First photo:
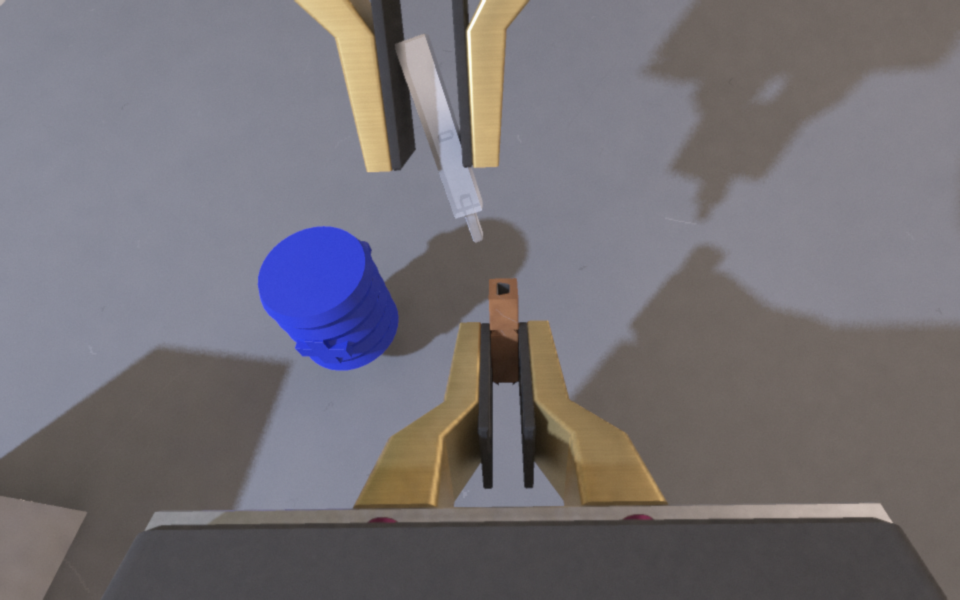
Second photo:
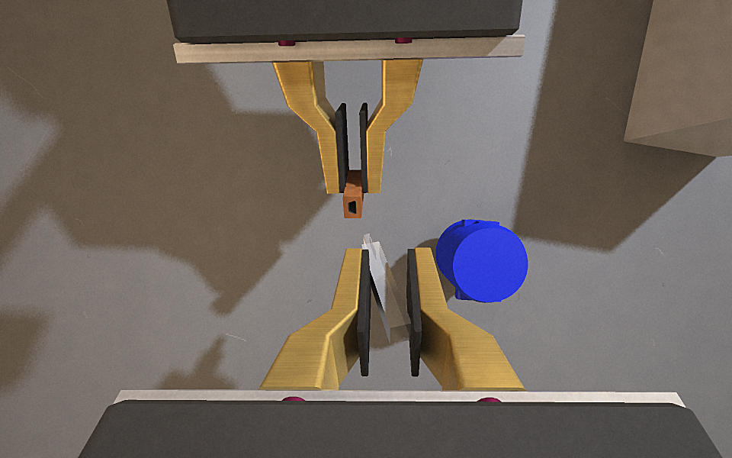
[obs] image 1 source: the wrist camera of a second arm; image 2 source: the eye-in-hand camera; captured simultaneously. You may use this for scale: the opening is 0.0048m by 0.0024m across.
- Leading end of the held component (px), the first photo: (478, 238)
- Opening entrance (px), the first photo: (503, 288)
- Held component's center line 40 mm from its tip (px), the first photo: (411, 39)
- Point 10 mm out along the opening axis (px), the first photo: (502, 246)
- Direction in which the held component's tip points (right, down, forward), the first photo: [0.30, 0.86, 0.42]
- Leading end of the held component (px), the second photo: (366, 238)
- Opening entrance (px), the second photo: (352, 207)
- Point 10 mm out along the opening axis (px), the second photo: (349, 222)
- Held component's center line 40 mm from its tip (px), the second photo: (400, 333)
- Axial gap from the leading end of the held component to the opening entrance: 8.3 mm
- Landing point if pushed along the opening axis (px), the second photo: (367, 225)
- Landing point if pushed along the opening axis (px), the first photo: (480, 272)
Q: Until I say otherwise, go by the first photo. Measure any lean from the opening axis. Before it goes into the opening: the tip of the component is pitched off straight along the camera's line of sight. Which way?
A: Toward the lens
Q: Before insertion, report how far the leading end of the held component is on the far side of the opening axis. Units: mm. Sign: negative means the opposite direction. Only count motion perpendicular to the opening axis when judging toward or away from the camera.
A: 7.4
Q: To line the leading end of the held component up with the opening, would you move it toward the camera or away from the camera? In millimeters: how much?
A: Toward, 7.4 mm
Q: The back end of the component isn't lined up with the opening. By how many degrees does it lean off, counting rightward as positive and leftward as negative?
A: -15°
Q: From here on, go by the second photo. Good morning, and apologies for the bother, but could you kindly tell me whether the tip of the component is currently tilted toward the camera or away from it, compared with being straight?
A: Toward
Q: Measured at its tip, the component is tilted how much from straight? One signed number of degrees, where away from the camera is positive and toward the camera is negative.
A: -4°
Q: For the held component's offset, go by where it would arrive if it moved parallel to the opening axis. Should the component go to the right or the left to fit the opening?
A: It should go to the left.
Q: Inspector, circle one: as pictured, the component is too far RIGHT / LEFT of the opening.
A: Right
